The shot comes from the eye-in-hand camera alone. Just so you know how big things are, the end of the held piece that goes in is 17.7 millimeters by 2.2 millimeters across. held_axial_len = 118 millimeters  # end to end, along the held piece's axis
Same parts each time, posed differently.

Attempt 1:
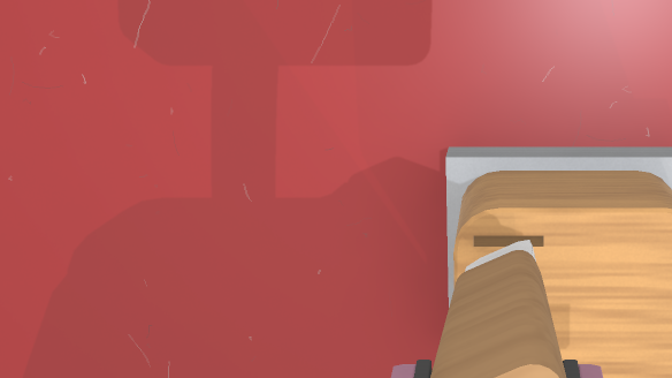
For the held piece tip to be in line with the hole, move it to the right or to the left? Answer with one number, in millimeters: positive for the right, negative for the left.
+2.5
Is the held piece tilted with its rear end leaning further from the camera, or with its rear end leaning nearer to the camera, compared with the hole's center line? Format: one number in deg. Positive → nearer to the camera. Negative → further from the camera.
+9
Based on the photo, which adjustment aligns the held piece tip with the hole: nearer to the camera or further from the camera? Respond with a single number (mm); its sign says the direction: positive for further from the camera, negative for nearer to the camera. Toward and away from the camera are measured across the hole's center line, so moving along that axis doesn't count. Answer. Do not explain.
-2.4
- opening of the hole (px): [508, 241]

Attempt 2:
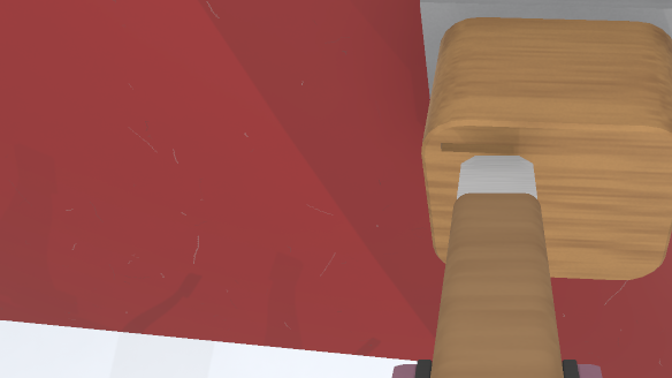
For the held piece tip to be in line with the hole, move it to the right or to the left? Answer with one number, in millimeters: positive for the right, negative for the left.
-5.3
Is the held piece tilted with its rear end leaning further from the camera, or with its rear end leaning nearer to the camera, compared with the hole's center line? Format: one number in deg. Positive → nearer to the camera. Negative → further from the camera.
+27
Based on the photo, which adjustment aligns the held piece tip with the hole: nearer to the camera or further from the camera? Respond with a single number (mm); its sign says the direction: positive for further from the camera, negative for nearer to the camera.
-1.7
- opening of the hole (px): [477, 148]

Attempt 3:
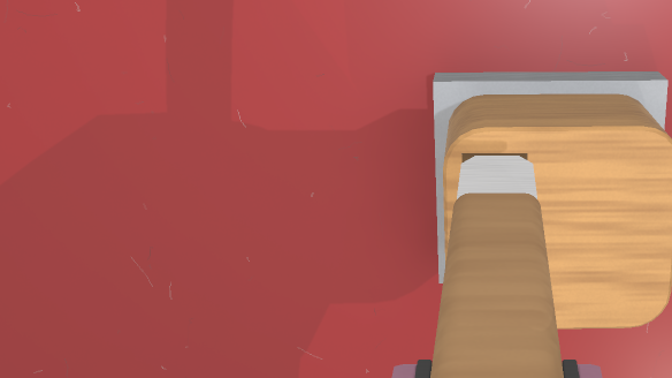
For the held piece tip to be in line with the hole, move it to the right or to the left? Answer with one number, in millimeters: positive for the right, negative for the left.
-0.7
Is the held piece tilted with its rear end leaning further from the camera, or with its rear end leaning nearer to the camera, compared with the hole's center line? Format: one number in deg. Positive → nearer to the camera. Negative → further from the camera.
-2
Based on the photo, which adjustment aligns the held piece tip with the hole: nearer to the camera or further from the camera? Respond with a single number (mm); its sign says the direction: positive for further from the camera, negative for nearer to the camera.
+6.5
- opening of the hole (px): [494, 158]

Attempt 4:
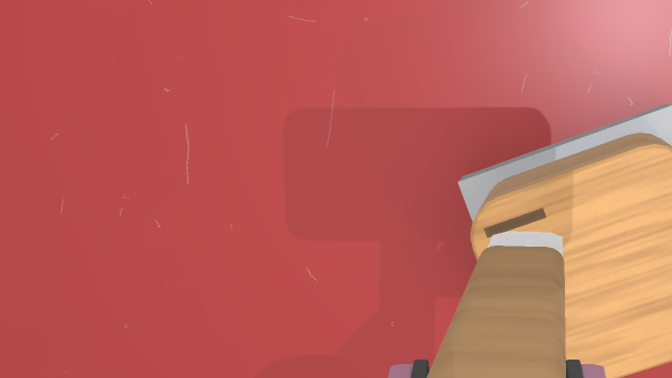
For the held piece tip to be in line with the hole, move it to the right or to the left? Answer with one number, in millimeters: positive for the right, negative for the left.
-5.0
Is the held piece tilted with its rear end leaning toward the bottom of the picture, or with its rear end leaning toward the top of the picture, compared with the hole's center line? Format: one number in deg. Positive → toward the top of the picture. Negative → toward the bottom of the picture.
0
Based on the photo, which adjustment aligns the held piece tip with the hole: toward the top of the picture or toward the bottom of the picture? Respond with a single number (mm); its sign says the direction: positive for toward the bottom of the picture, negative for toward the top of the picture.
+1.9
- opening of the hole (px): [515, 223]
